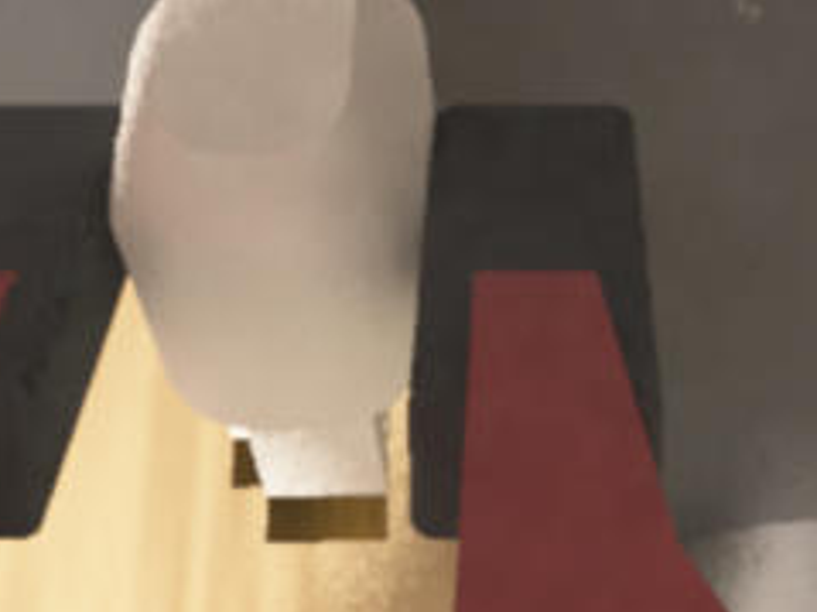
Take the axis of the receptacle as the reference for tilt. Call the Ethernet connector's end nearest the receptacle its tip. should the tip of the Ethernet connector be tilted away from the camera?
yes
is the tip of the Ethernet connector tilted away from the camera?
no
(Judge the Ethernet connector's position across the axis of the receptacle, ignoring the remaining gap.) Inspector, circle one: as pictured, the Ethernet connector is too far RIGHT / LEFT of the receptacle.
Right
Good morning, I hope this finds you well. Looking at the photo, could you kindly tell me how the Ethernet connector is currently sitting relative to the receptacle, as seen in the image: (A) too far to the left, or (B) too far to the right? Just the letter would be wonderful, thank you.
B
